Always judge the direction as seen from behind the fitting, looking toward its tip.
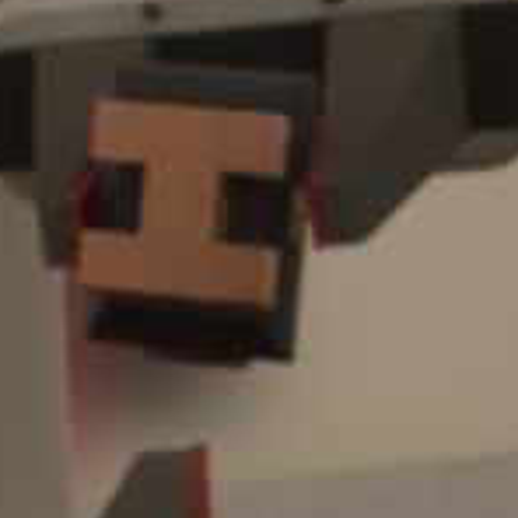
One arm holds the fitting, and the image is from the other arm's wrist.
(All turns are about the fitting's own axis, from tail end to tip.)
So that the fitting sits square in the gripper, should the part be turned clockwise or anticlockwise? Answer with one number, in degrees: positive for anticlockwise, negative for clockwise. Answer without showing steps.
-10
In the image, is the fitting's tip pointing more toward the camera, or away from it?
toward
